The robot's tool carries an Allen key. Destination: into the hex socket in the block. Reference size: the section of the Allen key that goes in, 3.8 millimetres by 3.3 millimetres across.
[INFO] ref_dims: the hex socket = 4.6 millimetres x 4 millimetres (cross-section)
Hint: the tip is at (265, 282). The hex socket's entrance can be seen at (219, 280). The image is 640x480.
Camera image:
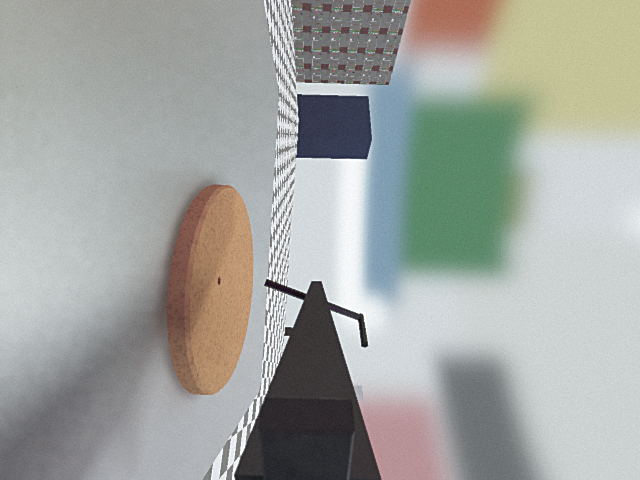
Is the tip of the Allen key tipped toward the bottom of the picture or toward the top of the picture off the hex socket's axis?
up
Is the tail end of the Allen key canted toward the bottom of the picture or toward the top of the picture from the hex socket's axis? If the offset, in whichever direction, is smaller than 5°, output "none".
down
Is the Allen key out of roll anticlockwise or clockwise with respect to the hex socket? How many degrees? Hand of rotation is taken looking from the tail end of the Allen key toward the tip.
Can't tell exactly from this view: probably between 18° clockwise and 43° anticlockwise. A closer look or another angle would help.
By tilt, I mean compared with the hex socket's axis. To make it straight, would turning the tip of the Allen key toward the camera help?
No
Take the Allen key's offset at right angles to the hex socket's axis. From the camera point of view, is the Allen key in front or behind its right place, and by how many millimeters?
Behind, 2.5 mm
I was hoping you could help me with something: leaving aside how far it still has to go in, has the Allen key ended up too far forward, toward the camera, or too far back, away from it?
back
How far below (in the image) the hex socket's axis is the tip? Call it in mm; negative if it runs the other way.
0.2
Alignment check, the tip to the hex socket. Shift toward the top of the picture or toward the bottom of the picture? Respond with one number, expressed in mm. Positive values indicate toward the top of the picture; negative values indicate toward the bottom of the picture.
0.2
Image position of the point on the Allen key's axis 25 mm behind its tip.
(311, 299)
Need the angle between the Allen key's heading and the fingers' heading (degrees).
89°
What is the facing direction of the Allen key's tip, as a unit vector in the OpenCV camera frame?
[-0.92, -0.37, -0.13]
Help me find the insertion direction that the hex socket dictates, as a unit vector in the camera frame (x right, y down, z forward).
[-1.00, -0.02, -0.01]
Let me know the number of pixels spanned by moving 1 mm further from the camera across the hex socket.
0.7
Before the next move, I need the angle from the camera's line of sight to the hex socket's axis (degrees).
72°
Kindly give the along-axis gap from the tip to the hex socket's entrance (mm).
21.9 mm
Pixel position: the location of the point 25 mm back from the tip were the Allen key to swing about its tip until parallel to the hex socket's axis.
(315, 283)
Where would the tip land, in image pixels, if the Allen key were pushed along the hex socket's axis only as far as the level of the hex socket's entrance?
(220, 281)
